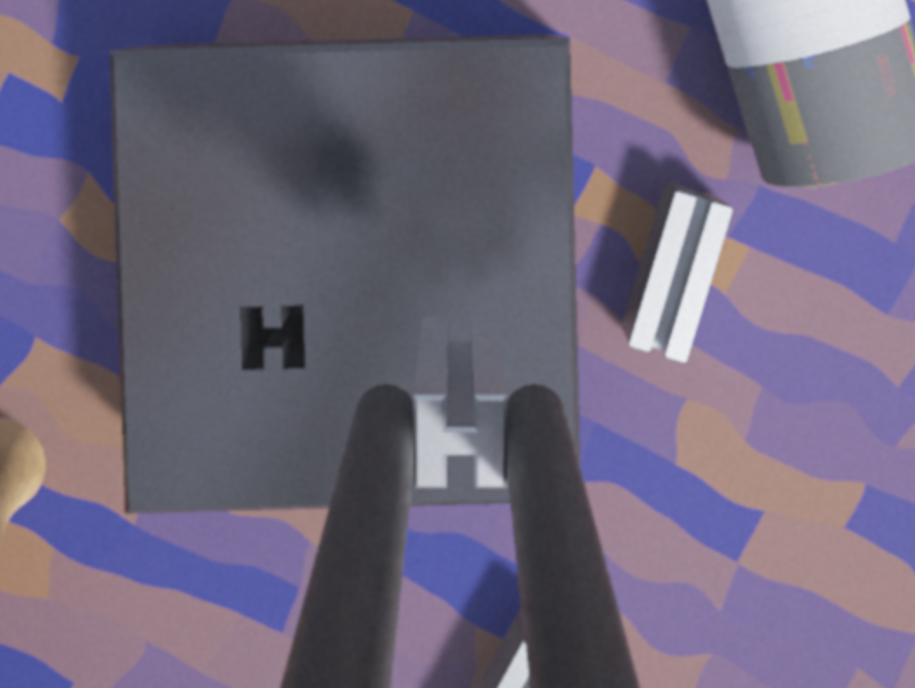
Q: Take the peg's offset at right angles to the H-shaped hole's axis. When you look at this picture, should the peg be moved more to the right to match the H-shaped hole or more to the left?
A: left
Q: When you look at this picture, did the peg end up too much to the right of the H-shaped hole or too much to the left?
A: right
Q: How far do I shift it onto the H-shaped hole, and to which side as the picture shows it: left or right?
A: 29.9 mm to the left
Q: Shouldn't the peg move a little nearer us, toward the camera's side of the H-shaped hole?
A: No
